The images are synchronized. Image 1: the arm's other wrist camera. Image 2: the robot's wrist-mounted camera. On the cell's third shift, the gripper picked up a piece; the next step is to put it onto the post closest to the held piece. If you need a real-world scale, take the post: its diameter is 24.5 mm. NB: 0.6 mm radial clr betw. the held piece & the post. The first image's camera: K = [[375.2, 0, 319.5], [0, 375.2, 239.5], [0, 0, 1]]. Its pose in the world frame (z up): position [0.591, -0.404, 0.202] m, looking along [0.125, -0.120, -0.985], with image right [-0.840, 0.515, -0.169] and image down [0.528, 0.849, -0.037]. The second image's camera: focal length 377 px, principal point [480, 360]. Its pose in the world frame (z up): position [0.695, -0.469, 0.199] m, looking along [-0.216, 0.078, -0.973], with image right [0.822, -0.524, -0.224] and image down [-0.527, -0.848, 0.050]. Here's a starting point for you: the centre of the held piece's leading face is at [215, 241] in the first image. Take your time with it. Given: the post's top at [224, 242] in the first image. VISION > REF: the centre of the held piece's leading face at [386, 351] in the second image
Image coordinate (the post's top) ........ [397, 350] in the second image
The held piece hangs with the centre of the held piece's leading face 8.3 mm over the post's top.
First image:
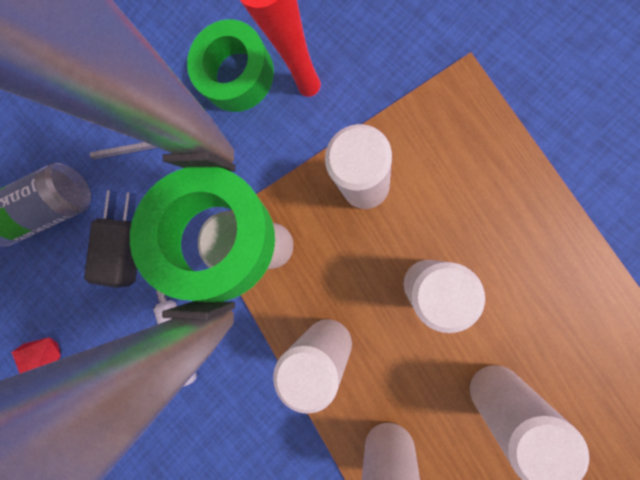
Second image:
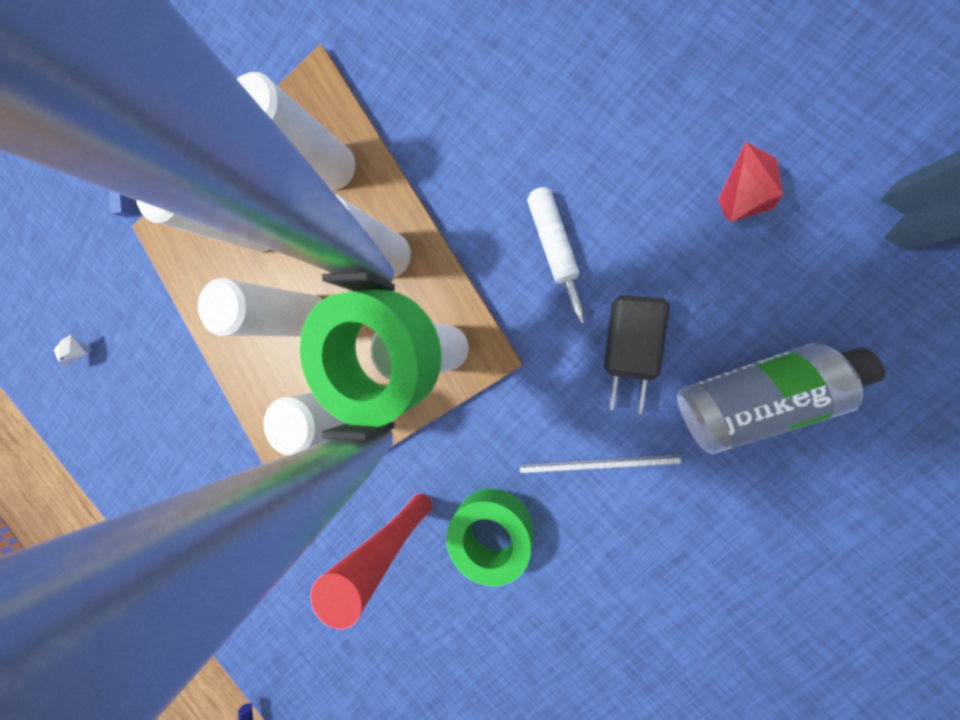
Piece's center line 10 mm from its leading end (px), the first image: [205, 235]
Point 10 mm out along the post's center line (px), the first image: [213, 241]
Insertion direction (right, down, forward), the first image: [0.17, 0.04, 0.98]
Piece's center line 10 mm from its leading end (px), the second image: [369, 357]
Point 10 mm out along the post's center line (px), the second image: [384, 351]
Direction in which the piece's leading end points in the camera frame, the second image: [0.32, -0.21, 0.92]
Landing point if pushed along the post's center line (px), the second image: [396, 350]
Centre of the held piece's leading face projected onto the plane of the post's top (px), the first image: [225, 242]
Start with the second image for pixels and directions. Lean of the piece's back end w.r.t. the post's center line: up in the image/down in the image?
Down
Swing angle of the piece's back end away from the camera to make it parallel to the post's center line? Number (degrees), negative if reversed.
-7
